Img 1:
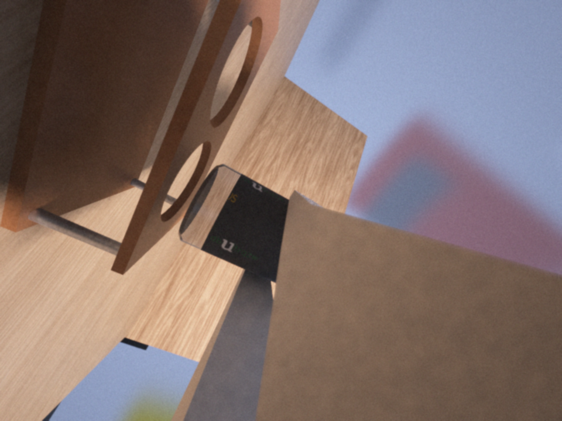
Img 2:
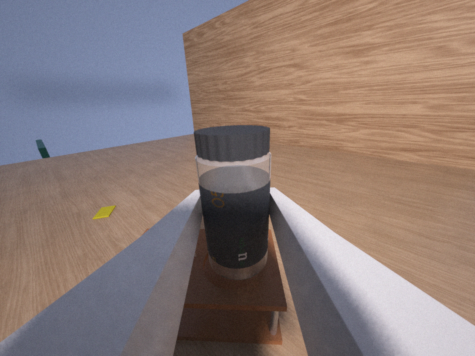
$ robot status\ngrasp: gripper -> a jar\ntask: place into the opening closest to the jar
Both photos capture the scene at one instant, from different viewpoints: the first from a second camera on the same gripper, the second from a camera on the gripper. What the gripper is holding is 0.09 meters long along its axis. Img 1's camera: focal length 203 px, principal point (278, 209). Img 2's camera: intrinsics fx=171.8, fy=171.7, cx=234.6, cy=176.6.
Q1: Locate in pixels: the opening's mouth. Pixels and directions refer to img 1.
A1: (188, 181)
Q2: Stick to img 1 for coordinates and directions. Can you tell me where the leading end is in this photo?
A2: (200, 199)
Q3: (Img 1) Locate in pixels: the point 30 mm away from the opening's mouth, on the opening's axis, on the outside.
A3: (243, 210)
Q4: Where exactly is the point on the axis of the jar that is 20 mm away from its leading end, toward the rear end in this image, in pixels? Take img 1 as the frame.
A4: (236, 218)
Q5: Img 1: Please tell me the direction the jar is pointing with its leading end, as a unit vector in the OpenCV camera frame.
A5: [-0.86, -0.46, -0.21]
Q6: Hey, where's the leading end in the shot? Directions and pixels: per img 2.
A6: (238, 254)
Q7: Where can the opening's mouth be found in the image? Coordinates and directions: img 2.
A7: (231, 261)
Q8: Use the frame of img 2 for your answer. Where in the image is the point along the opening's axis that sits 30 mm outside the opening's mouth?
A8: (230, 230)
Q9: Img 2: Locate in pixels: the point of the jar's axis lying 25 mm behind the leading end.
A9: (236, 227)
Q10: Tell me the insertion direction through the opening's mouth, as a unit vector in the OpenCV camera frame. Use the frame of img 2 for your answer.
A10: [0.03, 0.92, 0.39]
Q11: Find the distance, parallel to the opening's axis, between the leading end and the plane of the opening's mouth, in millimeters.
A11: 9 mm
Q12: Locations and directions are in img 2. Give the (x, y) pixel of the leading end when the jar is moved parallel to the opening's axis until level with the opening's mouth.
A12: (238, 263)
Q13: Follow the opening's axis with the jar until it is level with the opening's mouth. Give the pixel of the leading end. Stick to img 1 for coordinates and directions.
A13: (183, 191)
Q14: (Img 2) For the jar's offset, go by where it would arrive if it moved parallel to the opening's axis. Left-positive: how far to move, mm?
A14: 5 mm
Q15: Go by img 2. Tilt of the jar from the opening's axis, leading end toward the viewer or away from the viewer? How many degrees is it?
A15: 0°
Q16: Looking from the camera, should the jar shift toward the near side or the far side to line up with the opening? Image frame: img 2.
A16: Far side
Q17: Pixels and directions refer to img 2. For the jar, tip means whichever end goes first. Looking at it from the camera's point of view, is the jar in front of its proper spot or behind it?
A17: front
